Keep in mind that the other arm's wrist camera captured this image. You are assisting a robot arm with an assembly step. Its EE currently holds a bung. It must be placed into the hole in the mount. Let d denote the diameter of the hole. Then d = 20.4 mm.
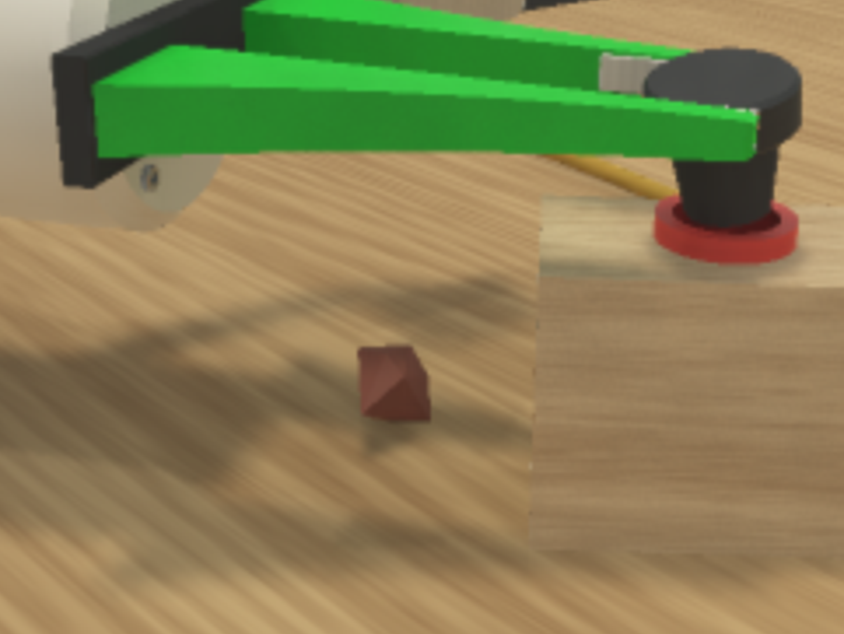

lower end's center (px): (727, 204)
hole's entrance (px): (726, 214)
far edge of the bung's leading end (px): (728, 184)
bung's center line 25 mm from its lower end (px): (721, 80)
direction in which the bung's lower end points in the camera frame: [0.09, 0.86, 0.50]
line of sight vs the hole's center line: 70°
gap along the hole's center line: 1.8 mm
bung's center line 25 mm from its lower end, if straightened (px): (739, 73)
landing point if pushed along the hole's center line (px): (726, 214)
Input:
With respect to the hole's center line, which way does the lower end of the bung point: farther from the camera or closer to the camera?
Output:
farther
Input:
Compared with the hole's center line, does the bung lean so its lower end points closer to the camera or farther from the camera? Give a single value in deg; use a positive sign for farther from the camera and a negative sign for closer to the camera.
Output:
10
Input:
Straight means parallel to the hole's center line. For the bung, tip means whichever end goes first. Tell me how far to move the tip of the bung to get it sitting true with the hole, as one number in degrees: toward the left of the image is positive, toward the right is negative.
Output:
7°
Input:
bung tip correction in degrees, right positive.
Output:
-7
